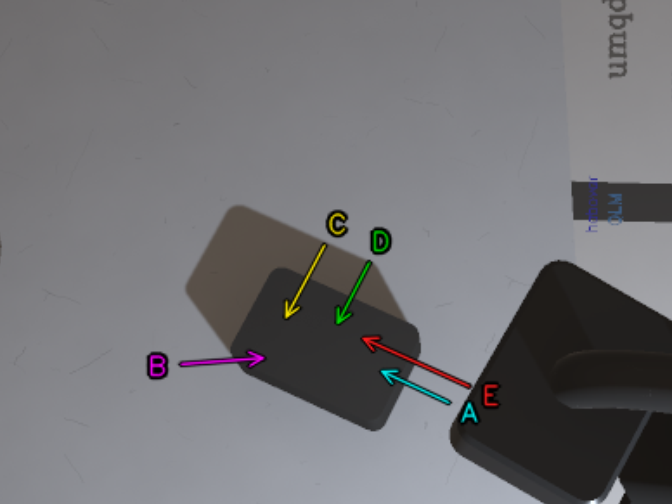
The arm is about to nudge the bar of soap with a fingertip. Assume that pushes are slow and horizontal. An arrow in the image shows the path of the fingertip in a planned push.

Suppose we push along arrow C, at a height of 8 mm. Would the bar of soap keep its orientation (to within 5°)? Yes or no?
No
